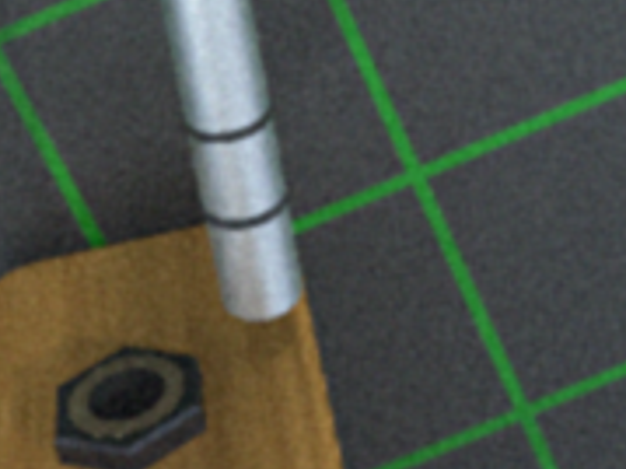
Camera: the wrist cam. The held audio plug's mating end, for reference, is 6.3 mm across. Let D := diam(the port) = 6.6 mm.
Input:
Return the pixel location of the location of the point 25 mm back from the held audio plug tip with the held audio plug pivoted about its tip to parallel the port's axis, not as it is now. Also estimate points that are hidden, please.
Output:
(200, 17)

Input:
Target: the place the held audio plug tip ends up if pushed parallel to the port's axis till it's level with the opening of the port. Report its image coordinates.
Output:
(283, 389)

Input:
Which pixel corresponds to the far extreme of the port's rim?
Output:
(122, 370)

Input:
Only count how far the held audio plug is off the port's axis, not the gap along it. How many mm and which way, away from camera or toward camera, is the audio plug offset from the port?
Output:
5 mm toward the camera.

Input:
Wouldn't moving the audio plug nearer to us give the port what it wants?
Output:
No

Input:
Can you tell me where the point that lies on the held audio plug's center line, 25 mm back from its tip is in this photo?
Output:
(209, 20)

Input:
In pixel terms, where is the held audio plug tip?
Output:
(264, 302)

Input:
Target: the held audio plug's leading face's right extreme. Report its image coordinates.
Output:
(291, 295)

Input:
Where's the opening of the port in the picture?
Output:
(126, 394)

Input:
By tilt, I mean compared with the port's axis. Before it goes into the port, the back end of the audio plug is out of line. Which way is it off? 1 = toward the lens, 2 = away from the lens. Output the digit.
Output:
1

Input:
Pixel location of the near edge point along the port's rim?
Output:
(130, 420)

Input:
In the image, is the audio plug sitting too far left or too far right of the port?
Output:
Right

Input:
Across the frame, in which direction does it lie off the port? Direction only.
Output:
right

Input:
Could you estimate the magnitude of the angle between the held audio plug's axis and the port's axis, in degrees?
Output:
2 degrees
